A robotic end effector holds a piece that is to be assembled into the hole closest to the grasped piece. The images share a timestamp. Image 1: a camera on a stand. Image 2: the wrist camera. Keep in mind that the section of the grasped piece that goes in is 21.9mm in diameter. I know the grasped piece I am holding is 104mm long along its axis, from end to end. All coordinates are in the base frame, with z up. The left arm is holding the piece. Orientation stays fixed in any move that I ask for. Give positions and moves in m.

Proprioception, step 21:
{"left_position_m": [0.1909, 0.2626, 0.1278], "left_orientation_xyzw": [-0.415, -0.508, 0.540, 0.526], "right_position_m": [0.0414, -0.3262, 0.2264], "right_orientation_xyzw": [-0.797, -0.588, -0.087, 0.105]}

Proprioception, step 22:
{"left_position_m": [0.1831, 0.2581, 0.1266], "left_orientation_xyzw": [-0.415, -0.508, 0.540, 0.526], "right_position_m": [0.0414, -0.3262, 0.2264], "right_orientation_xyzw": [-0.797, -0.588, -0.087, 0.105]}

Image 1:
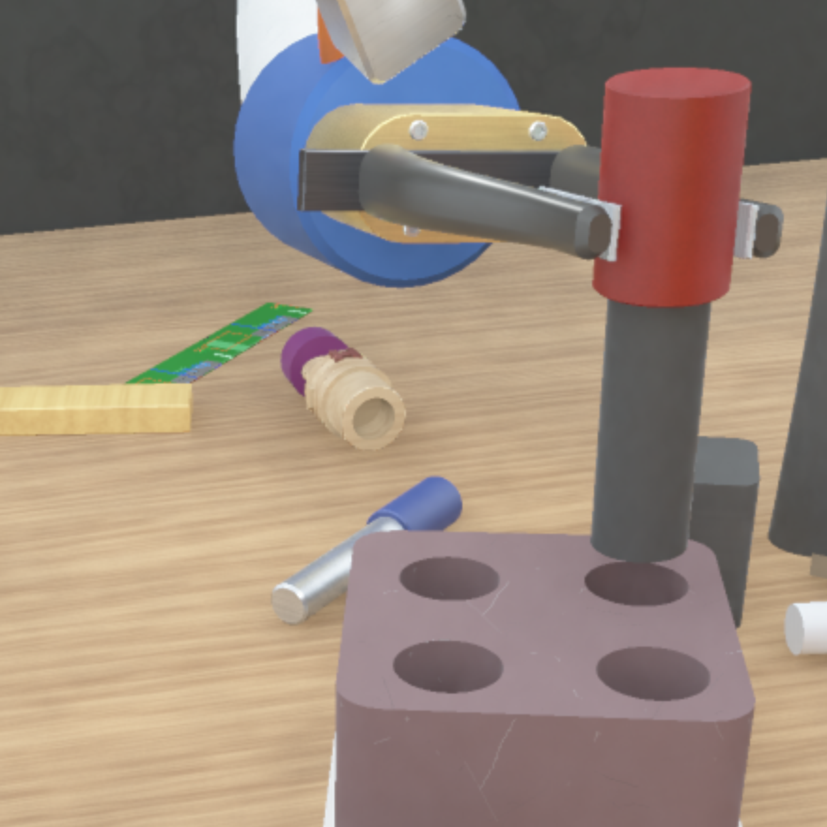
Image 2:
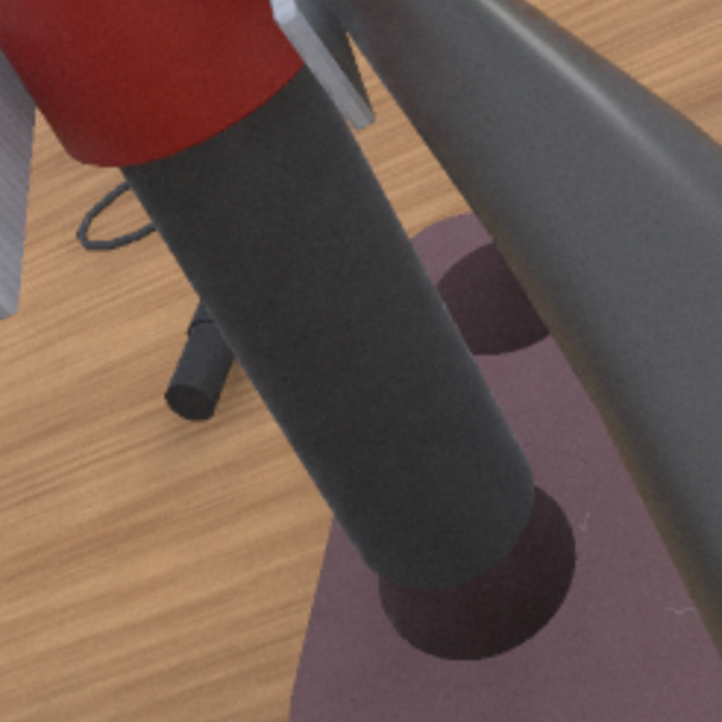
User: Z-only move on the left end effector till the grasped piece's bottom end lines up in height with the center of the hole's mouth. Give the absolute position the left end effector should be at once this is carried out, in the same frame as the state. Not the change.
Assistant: [0.1831, 0.2581, 0.1161]

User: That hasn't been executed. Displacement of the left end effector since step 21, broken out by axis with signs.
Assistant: [-0.0078, -0.0045, -0.0012]
